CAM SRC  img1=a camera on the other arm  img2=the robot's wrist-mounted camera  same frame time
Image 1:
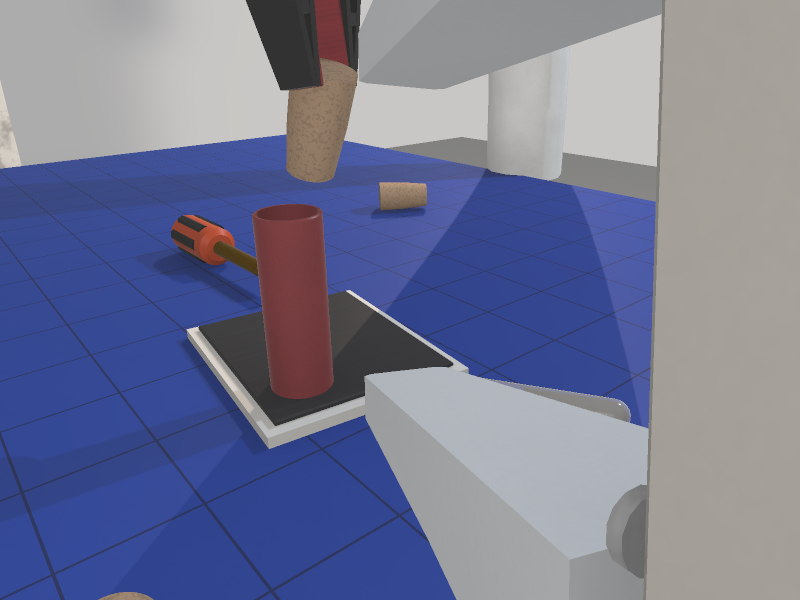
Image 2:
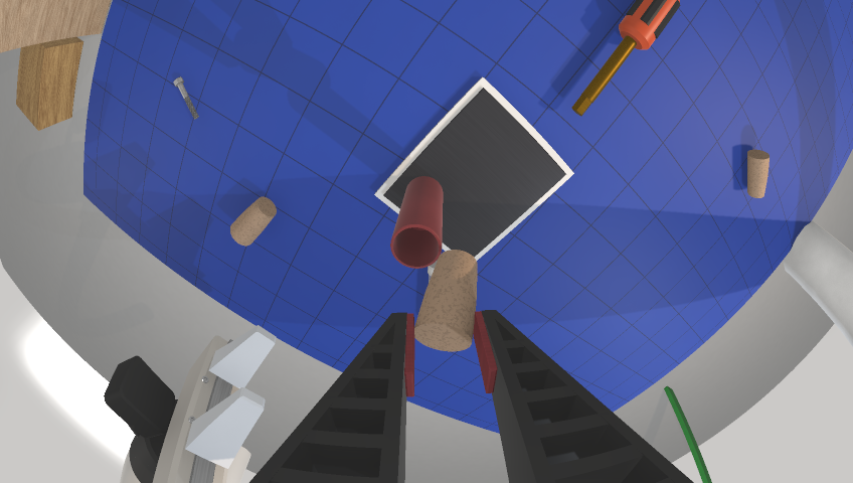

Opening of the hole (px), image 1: (287, 212)
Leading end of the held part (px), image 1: (310, 170)
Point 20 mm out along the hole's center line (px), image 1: (281, 145)
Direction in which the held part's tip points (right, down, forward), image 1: [-0.21, 0.78, 0.59]
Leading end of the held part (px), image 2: (457, 263)
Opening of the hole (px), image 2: (415, 247)
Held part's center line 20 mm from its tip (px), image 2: (448, 306)
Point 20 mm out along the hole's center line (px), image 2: (411, 276)
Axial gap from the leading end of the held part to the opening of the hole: 9.4 mm
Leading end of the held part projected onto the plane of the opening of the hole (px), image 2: (456, 250)
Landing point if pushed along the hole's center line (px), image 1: (312, 199)
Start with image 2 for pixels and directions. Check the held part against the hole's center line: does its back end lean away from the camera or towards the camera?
Away
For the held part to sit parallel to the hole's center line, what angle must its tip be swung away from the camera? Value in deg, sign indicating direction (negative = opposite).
16.9
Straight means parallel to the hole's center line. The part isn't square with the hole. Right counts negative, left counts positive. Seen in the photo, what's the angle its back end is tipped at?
8.7°
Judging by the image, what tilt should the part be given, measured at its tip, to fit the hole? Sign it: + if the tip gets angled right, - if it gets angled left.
-8.7°
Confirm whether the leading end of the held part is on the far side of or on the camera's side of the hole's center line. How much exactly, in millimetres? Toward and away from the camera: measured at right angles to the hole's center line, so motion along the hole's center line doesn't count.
0.4 mm to the far side
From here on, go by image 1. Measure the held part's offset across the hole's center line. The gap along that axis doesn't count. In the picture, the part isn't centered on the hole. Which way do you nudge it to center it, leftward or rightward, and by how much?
Leftward, 8.2 mm
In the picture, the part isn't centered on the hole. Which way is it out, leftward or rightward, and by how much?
Rightward, 8.2 mm
